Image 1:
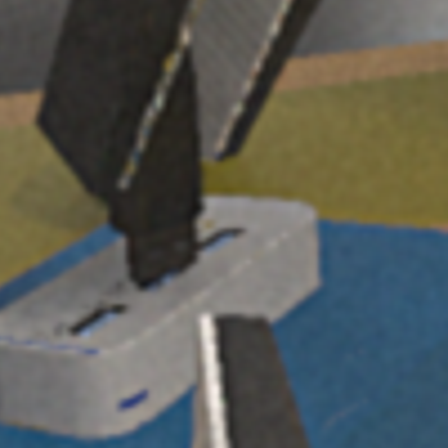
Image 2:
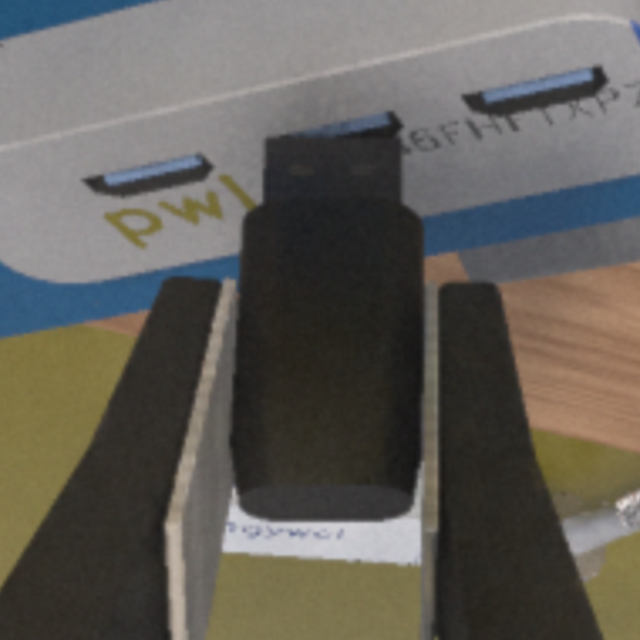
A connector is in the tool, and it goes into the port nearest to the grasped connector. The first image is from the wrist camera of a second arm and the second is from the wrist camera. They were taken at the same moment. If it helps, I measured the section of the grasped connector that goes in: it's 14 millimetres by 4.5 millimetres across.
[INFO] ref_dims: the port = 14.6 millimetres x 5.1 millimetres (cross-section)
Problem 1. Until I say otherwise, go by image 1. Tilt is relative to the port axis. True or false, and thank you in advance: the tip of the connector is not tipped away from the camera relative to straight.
False

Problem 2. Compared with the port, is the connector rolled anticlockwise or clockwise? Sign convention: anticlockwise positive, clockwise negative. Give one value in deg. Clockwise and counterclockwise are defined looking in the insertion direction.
-23

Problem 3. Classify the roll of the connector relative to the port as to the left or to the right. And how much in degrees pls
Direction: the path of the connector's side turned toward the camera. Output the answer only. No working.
23° left

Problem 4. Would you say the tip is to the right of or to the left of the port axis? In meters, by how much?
0.0001 m right
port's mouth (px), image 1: [161, 277]
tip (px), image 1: [161, 270]
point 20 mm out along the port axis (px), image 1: [152, 166]
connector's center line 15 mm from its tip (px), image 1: [155, 188]
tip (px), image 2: [334, 147]
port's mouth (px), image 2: [337, 137]
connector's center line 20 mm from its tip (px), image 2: [330, 317]
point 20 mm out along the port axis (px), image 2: [330, 309]
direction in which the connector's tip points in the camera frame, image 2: [-0.01, -0.85, 0.52]
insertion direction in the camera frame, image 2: [0.01, -0.87, 0.50]
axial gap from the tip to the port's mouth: 0.0012 m
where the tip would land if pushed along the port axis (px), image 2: [335, 138]
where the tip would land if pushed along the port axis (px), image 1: [161, 276]

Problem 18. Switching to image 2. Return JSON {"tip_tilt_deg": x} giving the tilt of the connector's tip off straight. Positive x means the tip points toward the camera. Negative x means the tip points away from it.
{"tip_tilt_deg": -2}
